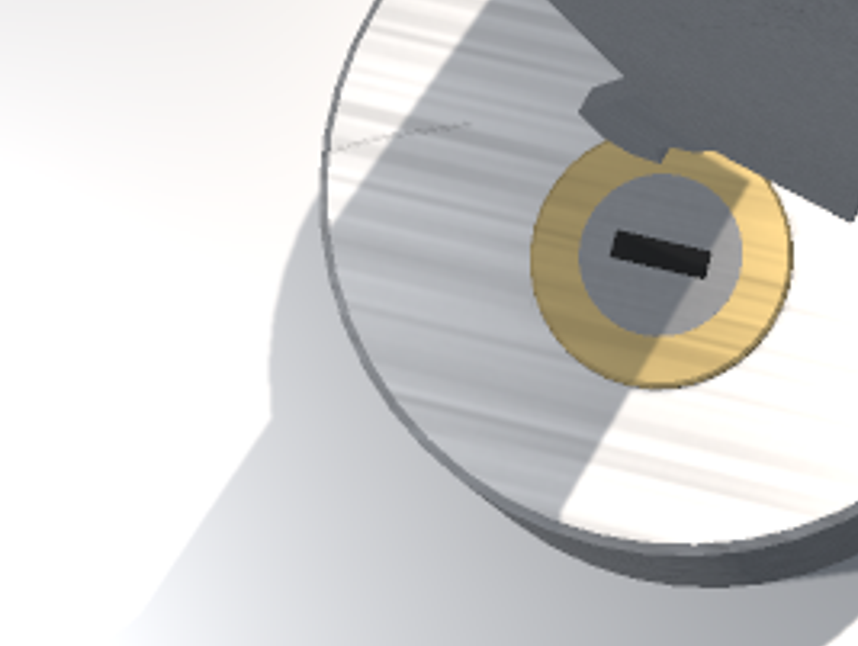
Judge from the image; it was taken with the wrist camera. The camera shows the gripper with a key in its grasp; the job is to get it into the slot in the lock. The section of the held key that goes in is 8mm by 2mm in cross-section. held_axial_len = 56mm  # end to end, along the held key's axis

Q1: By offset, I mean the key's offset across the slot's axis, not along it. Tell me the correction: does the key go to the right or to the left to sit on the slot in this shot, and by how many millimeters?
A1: To the left, 0.7 millimeters

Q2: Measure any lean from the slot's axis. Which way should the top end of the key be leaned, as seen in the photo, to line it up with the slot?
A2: Left

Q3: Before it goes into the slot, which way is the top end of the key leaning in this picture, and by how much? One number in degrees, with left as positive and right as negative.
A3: -20°

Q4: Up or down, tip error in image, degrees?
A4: Up 9°

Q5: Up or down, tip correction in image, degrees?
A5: Down 9°

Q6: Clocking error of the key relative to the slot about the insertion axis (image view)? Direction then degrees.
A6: CW 15 deg

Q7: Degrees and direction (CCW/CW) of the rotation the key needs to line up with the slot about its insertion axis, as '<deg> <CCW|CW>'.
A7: 15 CCW
